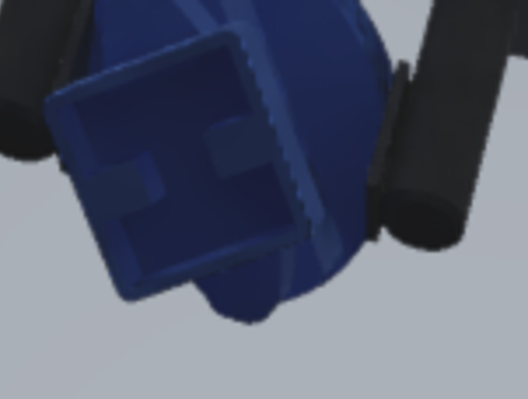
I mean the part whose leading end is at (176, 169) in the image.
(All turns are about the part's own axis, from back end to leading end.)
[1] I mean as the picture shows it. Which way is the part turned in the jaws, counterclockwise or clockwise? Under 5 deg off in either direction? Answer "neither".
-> counterclockwise
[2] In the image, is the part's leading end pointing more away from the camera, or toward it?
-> toward
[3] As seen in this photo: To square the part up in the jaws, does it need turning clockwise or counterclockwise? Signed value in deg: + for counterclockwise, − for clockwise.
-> -31
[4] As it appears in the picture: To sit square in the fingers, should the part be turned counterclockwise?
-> no
